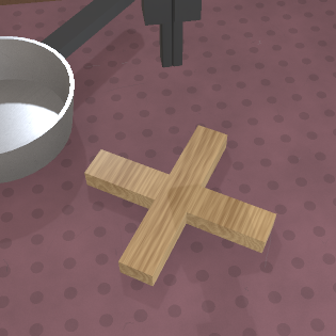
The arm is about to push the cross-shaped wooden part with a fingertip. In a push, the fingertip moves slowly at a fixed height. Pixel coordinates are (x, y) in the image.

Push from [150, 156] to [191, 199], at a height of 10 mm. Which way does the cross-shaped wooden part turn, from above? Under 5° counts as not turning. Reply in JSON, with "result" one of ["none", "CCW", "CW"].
{"result": "CW"}
